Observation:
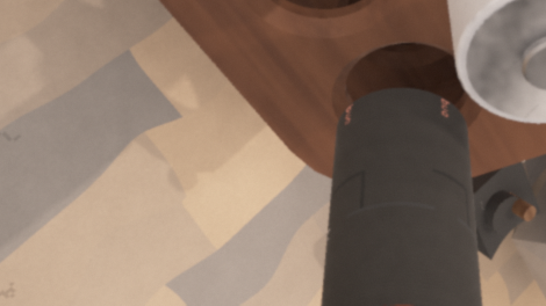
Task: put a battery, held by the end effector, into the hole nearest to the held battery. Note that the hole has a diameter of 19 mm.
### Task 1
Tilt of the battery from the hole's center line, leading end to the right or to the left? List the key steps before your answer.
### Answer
Leading end at (401, 132)
20 mm back along its center line: (401, 256)
If it were straight, that would be at (407, 256)
The difference has a component of 5.9 px to the left
At about 8.33 px/mm, that's 5.9 / 8.33 = 0.7 mm
Its rear end leans asin(0.7 / 20) = 2° that way, so its leading end points to the right
Final answer: right

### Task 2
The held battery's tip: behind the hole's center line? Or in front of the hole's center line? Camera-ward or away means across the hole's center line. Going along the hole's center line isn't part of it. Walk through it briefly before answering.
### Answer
Leading end at (401, 132), hole at (407, 98)
Gap along the axis ≈ 9.1 mm
Pushed straight in, it lands at (399, 86)
Its miss has a component of 12.4 px toward the viewer
Scale that way ≈ 4.76 px/mm
Offset = 12.4 / 4.76 = 2.6 mm
Final answer: in front

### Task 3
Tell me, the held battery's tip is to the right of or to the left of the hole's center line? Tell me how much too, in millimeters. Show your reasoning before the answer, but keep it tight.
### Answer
Leading end at (401, 132), hole at (407, 98)
Gap along the axis ≈ 9.1 mm
Pushed straight in, it lands at (399, 86)
Its miss has a component of 7.5 px to the left
Scale that way ≈ 6.69 px/mm
Offset = 7.5 / 6.69 = 1.1 mm
Final answer: 1.1 mm left

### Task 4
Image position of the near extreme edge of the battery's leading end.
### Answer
(399, 85)

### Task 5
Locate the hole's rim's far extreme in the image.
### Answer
(409, 141)

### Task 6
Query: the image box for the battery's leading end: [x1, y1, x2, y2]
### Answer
[337, 85, 467, 174]

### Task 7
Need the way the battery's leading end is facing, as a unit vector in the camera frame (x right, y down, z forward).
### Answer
[0.04, -0.63, 0.78]

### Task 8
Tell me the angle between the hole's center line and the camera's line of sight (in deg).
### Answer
45
